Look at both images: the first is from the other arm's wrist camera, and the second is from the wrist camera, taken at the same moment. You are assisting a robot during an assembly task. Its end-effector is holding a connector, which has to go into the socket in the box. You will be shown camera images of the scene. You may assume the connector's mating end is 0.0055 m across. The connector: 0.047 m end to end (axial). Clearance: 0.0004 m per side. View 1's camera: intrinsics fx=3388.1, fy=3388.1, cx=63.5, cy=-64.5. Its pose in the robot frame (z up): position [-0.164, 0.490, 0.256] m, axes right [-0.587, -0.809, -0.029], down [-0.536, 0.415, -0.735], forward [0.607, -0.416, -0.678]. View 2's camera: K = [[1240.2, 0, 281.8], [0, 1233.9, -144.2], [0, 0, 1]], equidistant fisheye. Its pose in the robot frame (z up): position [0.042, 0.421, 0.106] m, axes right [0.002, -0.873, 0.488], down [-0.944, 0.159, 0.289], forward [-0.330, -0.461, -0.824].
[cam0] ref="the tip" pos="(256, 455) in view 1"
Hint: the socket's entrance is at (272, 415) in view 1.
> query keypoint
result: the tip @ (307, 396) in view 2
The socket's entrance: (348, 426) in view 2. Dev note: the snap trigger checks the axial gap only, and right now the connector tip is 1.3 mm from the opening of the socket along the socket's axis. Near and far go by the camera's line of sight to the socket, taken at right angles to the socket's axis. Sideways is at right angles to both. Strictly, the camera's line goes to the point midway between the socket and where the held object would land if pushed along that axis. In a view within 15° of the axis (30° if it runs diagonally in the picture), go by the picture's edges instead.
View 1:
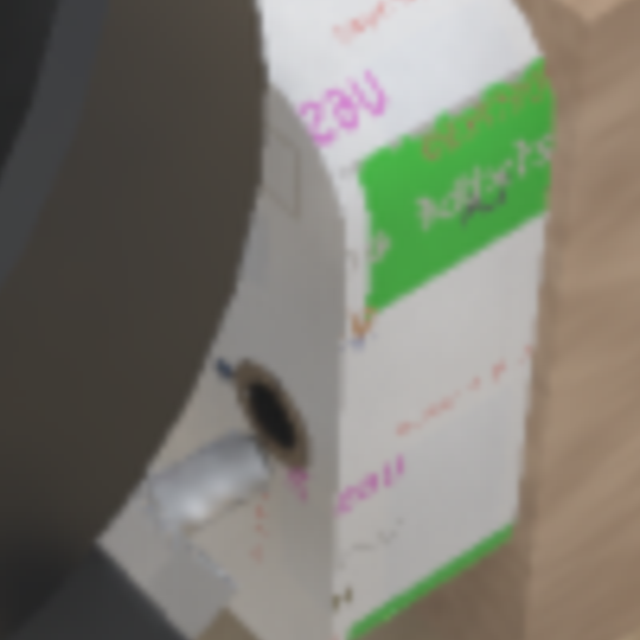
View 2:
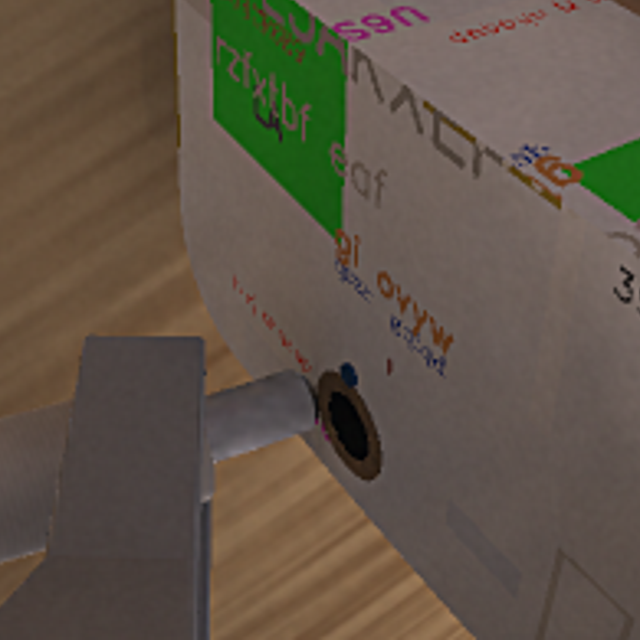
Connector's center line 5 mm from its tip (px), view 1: (206, 485)
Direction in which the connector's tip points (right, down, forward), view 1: [0.83, -0.42, 0.38]
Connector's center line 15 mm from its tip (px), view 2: (138, 450)
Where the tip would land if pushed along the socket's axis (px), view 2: (321, 391)
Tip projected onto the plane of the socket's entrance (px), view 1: (269, 447)
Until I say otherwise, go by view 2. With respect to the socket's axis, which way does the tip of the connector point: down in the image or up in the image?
Down
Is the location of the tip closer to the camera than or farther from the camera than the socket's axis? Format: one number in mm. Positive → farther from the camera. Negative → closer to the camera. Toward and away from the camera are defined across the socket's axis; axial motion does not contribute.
2.6
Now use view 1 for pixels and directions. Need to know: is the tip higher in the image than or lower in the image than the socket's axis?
Lower
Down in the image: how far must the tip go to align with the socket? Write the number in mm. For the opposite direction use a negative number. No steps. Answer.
-2.0
